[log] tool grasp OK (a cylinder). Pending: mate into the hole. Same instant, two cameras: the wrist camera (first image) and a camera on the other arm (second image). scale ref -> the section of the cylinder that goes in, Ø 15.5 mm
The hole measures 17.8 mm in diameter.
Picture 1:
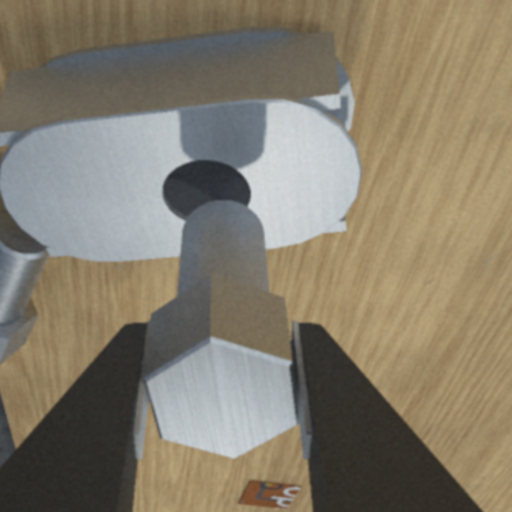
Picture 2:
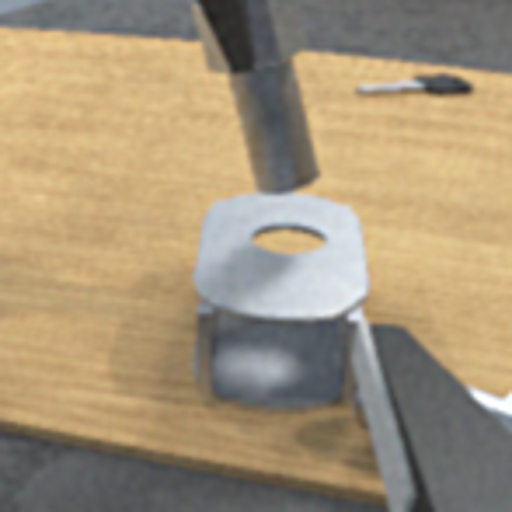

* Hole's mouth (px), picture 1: (206, 194)
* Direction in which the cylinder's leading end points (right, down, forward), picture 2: [0.27, 0.90, 0.33]
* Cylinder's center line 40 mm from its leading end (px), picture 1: (223, 374)
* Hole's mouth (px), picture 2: (289, 238)
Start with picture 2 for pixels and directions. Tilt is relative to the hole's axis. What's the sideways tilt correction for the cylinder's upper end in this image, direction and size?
Right, 14.9°
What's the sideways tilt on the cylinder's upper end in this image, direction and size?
Left, 14.9°
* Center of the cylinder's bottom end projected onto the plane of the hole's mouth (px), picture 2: (287, 232)
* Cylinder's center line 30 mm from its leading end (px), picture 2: (259, 61)
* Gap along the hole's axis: 12 mm
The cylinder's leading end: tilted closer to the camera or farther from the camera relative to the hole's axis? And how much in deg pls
Closer, 4.1°
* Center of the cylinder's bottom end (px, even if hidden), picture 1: (223, 234)
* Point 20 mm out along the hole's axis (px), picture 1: (201, 270)
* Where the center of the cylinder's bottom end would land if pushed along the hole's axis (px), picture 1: (225, 190)
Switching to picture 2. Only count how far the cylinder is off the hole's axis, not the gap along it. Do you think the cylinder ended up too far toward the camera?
No
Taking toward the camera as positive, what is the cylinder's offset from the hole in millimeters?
-4 mm
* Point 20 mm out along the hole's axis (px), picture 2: (292, 158)
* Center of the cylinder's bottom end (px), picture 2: (288, 185)
